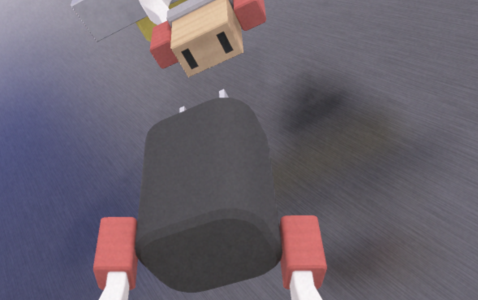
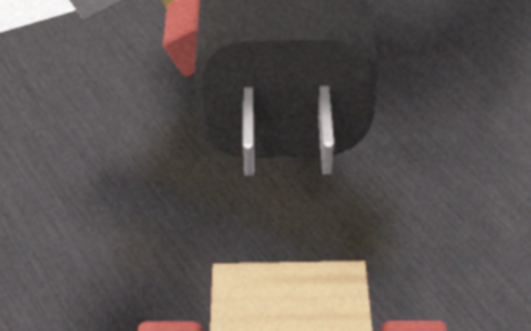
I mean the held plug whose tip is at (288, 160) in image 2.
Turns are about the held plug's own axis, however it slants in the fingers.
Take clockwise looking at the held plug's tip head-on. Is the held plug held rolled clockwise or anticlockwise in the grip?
Clockwise
